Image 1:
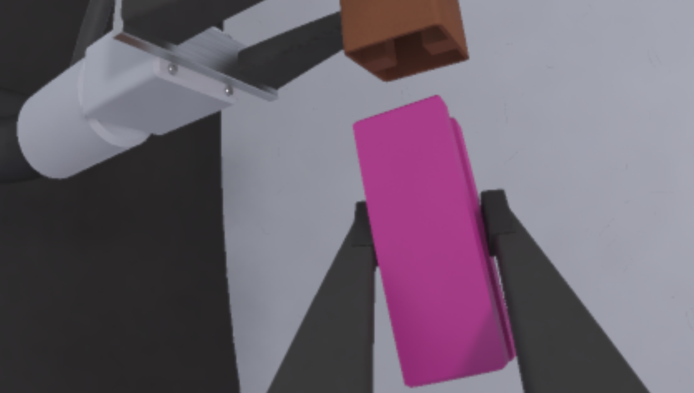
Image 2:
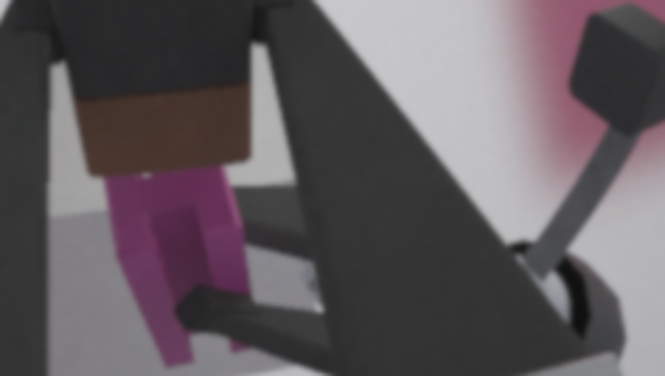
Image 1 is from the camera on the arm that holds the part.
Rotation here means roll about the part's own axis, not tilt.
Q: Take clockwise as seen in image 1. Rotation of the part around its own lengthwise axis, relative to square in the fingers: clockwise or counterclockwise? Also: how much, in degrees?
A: 15° counterclockwise

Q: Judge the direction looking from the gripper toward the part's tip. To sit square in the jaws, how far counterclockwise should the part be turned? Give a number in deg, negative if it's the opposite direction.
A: -15

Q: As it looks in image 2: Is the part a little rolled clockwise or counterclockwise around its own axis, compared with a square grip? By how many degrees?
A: 15° clockwise
